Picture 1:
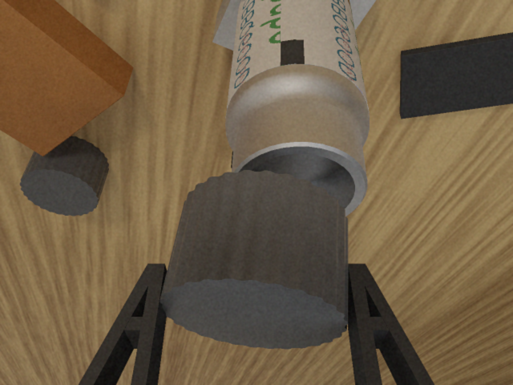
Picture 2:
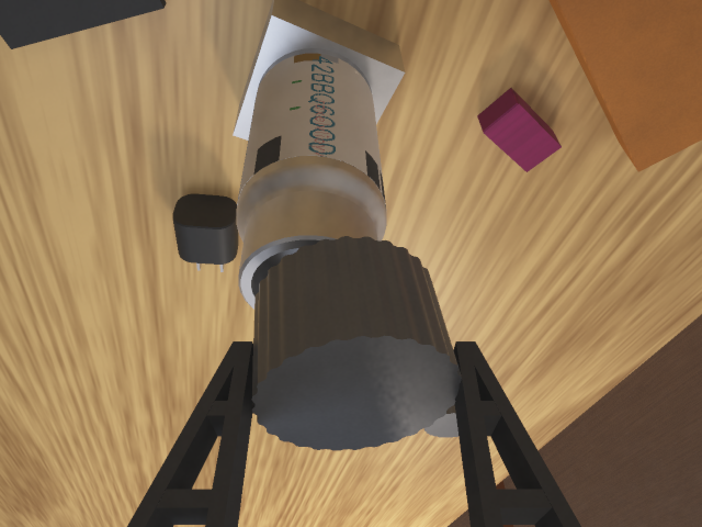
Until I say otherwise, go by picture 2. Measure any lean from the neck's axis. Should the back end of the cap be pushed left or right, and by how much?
Left, 4.3°
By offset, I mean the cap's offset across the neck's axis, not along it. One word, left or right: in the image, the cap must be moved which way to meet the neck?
left
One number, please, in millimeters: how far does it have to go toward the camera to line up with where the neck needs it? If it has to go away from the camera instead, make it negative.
-3.6 mm
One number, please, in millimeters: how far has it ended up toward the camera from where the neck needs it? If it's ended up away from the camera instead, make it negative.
+3.6 mm
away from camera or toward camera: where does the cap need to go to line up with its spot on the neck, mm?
away from camera, 3.6 mm
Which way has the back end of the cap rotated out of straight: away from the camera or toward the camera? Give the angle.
Toward the camera, 3.7°
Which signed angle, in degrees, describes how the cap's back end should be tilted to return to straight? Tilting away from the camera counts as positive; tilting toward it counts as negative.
+3.7°
